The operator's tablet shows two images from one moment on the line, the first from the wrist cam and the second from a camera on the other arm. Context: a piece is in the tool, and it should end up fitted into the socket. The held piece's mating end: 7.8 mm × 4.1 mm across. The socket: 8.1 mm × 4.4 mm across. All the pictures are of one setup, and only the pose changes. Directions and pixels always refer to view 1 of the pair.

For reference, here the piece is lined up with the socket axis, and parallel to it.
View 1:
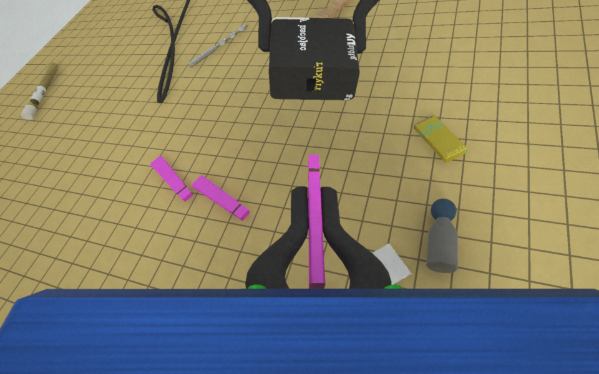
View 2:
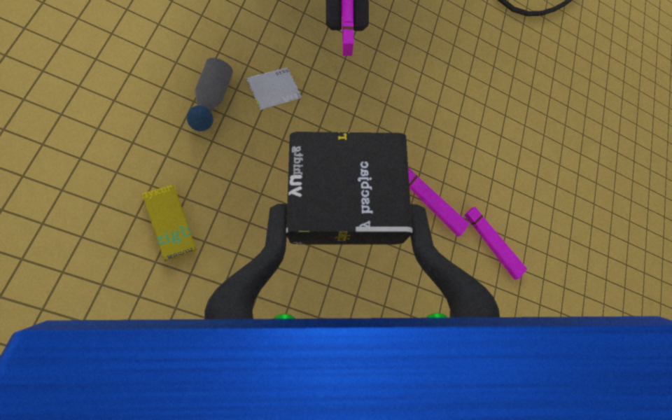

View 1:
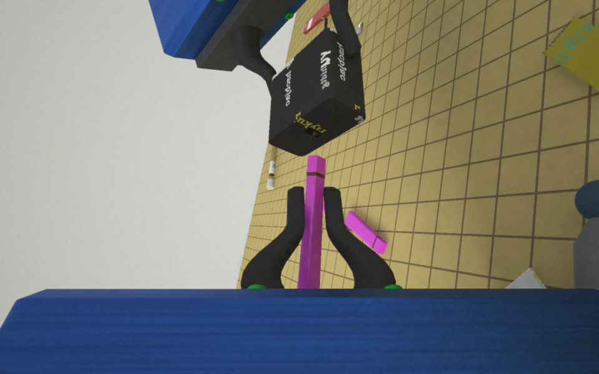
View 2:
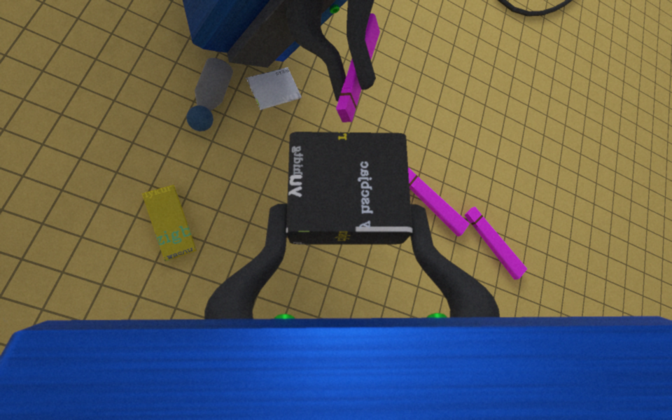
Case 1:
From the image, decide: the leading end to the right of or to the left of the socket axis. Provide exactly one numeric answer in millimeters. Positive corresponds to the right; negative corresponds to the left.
+1.3

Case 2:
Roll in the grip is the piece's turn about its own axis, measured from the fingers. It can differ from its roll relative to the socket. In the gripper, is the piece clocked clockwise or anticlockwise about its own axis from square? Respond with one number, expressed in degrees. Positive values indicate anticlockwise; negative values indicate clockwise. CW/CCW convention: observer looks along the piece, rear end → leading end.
+30.7

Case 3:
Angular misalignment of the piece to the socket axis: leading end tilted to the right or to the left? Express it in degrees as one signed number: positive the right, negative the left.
+3.8

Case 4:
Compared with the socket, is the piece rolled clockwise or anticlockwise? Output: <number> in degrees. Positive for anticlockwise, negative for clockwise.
-22.4
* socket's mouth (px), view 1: (313, 132)
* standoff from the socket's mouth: 12.6 mm

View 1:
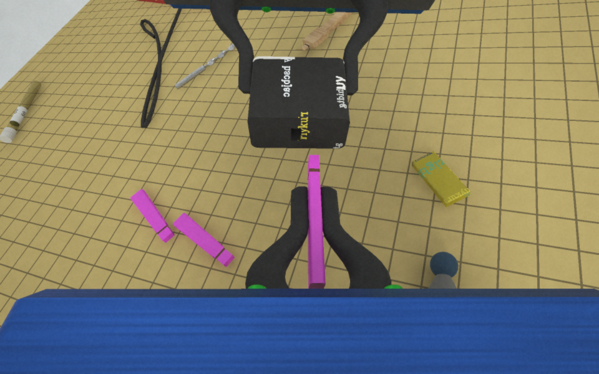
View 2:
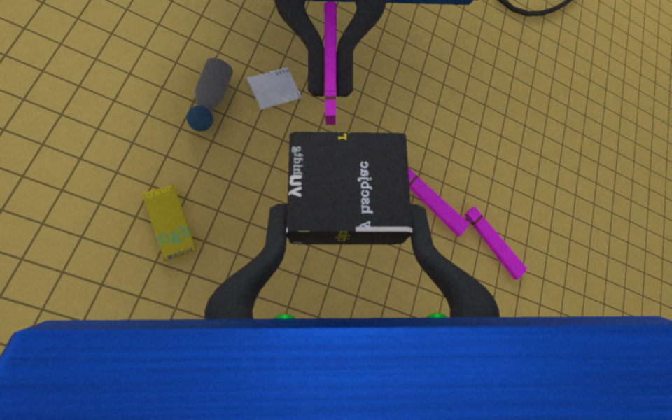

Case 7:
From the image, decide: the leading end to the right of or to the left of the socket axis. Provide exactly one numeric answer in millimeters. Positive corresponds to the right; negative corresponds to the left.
+6.9

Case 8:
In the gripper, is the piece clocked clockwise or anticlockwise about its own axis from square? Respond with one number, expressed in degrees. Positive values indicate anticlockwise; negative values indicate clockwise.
-1.9

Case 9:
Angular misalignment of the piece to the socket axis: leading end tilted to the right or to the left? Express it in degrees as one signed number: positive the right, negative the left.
0.0

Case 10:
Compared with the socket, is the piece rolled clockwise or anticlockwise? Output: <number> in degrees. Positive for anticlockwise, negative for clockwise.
-1.9
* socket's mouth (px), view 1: (296, 134)
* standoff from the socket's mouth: 11.6 mm

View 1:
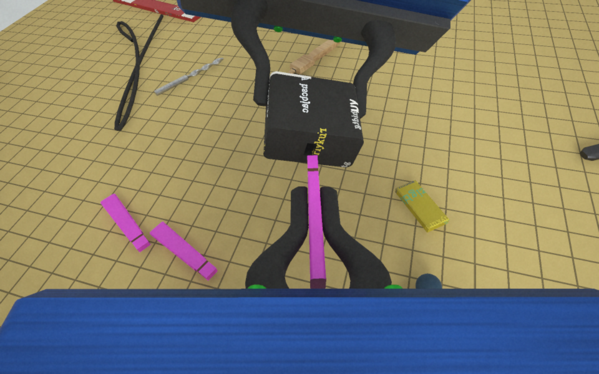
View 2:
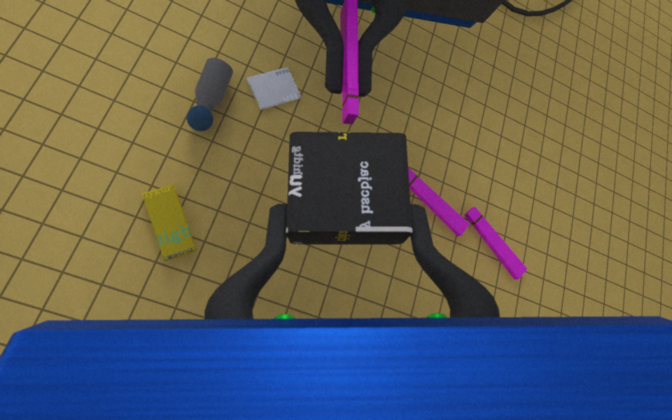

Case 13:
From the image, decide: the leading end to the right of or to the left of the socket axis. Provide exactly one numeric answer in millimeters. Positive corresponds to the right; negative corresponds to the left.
+0.7

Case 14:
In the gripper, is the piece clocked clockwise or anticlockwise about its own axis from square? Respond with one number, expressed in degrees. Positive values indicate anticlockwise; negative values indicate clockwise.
+2.9

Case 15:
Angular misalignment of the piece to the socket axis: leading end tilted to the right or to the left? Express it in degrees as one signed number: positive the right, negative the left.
+0.1

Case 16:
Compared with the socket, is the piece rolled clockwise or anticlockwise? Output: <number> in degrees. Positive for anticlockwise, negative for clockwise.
+12.9
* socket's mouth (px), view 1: (310, 149)
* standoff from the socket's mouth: 9.1 mm
